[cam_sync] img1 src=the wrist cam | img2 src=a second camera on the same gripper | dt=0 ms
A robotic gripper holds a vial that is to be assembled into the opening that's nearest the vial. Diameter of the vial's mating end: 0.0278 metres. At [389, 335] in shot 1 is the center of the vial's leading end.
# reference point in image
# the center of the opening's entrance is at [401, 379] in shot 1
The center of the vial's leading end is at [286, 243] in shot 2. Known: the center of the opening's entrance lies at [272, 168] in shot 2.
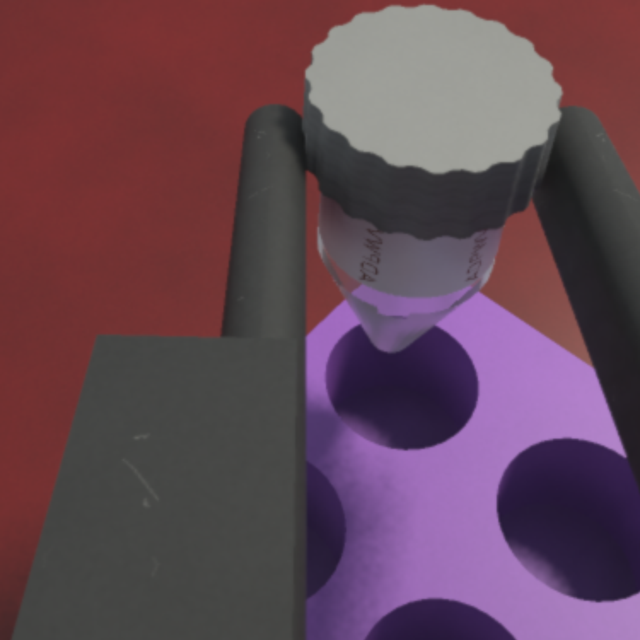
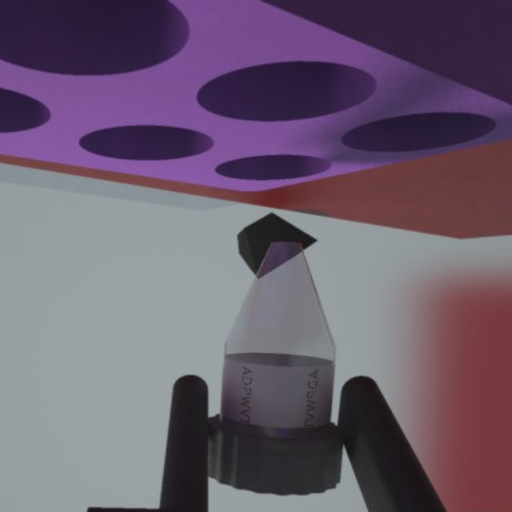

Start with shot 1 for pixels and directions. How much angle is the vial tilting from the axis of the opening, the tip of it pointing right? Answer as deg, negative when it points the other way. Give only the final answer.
-2

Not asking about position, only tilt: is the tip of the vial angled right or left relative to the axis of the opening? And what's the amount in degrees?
Left, 2°

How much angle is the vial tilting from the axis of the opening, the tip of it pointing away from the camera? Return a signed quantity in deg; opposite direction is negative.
-3

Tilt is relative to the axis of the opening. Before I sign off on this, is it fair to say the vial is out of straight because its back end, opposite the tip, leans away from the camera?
Yes

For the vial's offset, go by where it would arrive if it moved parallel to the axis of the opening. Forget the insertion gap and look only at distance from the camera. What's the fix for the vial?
Move it away from the camera.

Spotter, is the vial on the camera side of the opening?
Yes

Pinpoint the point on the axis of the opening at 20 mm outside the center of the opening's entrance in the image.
[409, 318]

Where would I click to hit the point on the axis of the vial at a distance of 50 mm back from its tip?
[424, 127]

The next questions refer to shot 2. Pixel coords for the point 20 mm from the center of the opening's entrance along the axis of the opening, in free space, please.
[270, 250]

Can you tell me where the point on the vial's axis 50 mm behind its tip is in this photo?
[273, 440]

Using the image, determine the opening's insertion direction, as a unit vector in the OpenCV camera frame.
[0.00, -0.99, -0.11]

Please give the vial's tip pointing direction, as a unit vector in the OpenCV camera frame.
[0.04, -0.99, -0.15]

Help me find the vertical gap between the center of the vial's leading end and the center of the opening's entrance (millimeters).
18.3 mm

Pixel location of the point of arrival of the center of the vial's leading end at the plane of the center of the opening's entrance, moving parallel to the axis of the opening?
[287, 166]

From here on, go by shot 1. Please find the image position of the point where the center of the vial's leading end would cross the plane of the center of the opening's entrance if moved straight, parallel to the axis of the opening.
[383, 391]
